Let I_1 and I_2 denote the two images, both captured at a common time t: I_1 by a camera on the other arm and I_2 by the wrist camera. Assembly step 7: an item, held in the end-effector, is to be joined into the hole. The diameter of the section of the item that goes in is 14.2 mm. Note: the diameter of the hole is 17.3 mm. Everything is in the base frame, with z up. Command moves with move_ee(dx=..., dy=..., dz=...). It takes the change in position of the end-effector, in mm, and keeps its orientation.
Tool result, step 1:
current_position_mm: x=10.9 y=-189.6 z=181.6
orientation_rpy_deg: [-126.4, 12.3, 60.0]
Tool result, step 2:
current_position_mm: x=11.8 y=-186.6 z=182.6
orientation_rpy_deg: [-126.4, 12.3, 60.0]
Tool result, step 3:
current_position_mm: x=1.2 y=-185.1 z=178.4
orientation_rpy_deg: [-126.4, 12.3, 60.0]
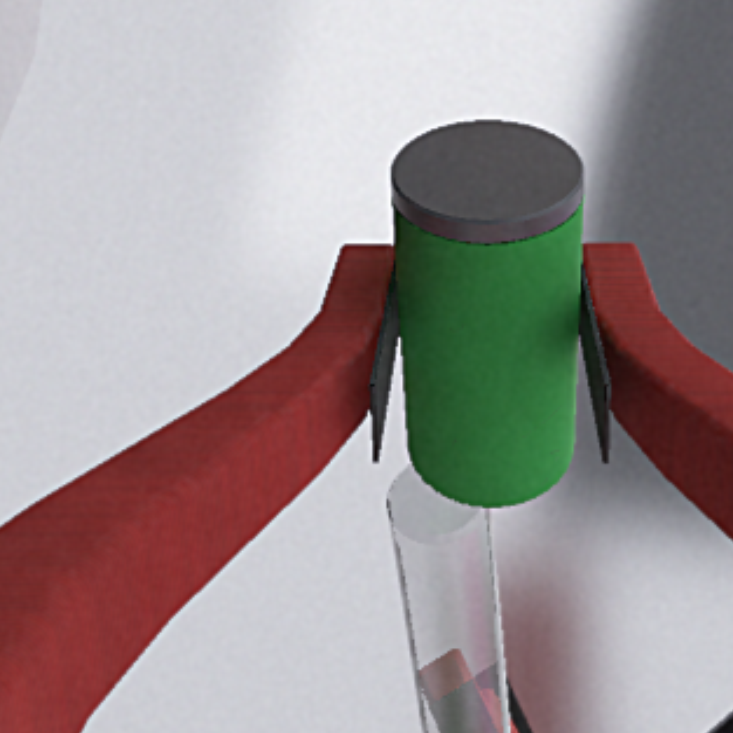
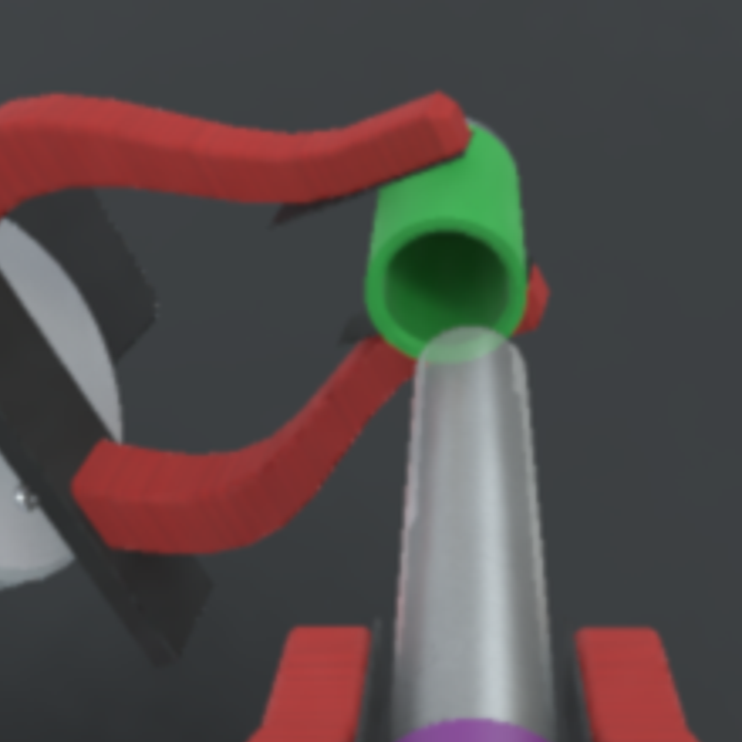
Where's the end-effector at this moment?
x=1.2 y=-185.1 z=178.4
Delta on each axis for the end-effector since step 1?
x=-9.7 y=4.5 z=-3.2
